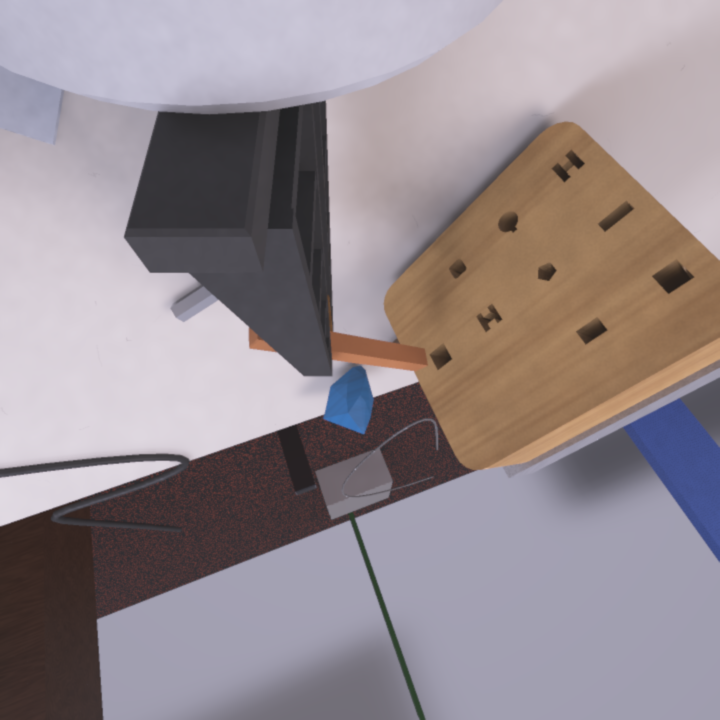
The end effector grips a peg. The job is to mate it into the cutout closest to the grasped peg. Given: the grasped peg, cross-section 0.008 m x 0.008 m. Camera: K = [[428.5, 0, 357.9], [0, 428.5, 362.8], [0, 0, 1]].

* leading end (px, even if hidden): (420, 360)
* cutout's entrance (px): (440, 356)
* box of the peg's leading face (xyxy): [414, 350, 427, 370]
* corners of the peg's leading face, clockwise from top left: (414, 355), (425, 350), (427, 364), (416, 370)
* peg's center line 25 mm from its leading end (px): (377, 353)
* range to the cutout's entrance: 19.8 cm
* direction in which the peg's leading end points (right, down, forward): [0.80, 0.11, 0.59]
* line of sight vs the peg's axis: 46 deg
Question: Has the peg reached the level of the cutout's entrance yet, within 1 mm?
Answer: no
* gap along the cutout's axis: 9.8 mm
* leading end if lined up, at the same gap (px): (427, 354)
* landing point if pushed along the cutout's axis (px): (433, 362)
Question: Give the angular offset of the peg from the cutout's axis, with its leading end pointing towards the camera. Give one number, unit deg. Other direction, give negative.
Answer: +9
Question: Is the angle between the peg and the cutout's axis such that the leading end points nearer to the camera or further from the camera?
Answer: nearer
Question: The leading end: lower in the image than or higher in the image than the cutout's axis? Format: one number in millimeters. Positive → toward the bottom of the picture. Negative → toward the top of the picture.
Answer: +3.0
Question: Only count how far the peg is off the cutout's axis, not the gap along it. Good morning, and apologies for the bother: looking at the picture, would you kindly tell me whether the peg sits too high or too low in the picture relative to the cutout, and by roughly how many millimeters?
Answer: Too low, by 3.0 mm
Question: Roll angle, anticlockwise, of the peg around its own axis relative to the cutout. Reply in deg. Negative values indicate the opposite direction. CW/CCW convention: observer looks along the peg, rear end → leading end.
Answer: -16
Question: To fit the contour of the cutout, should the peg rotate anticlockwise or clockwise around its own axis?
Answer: anticlockwise
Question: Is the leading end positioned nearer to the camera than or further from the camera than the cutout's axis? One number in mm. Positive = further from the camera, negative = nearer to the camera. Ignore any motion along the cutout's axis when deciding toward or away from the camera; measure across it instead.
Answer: +3.1
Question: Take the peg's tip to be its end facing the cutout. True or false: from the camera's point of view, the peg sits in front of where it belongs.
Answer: False
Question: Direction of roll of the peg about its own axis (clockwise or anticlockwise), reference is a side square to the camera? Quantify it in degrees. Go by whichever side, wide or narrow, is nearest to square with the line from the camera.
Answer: 27 deg anticlockwise
